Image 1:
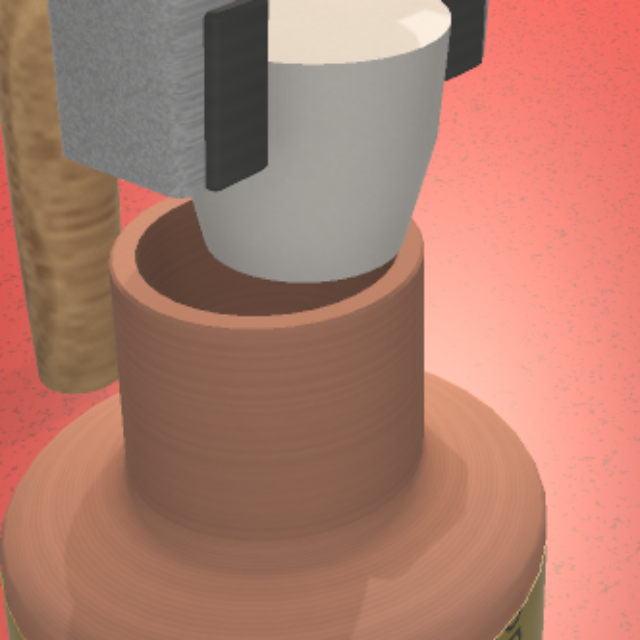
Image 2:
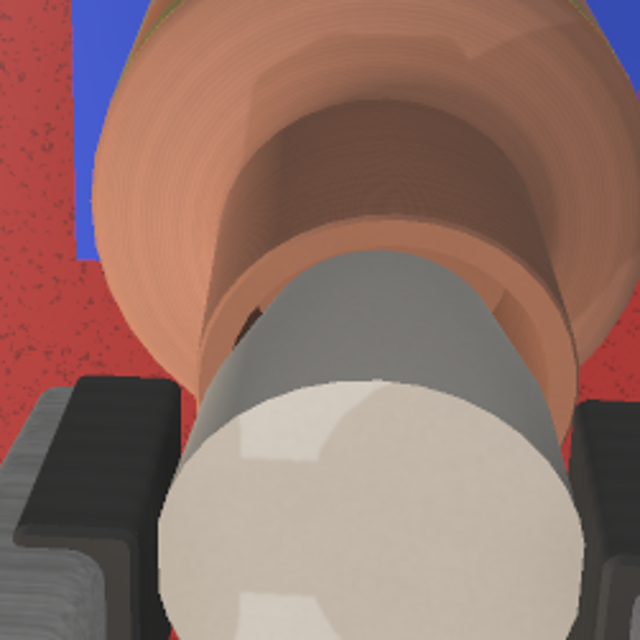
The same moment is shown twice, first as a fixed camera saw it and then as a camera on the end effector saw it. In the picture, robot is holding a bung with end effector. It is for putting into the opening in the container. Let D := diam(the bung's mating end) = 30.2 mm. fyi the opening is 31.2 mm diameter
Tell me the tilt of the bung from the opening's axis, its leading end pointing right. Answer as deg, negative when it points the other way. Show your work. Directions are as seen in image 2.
Leading end at (379, 362)
20 mm back along its center line: (372, 500)
If it were straight, that would be at (387, 501)
The difference has a component of 14.5 px left
At about 12.56 px/mm, that's 14.5 / 12.56 = 1.2 mm
Its back end leans asin(1.2 / 20) = 3° that way, so its leading end points right
So: 3
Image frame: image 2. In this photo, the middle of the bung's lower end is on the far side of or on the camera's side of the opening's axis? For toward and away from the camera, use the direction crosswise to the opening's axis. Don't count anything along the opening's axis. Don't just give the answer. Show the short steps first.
Image 2: leading end at (379, 362), opening at (388, 391)
Image 1: leading end at (305, 234), opening at (268, 245)
Let g be the gap along the axis, d the offset away from image 2's camera, and s the offset to the right in image 2
s ≈ -0.7 mm
In image 2 it looks -2.7 mm out along the axis: 0.55 g + 0.83 d = -2.7
In image 1 it looks 1.0 mm out along the axis: 0.87 g + 0.3 d - 0.4 s = 1.0
Solving: g = 2.5 mm, d = -4.9 mm
So: camera's side
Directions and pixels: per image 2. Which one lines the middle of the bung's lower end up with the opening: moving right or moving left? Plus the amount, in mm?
right, 0.7 mm
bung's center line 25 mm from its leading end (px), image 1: (308, 36)
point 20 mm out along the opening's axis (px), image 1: (262, 94)
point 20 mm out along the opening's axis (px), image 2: (397, 530)
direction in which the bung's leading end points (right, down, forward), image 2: [0.03, -0.31, 0.95]
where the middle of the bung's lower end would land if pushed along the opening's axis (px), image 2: (378, 347)
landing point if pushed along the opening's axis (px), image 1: (305, 253)
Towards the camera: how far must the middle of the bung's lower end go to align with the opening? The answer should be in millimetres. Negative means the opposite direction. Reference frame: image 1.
-2.3
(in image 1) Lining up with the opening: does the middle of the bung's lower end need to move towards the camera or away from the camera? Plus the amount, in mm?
away, 2.3 mm
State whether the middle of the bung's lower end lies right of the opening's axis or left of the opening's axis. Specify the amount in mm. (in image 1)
right, 4.3 mm
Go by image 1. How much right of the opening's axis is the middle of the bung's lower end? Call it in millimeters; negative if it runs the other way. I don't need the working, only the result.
4.3
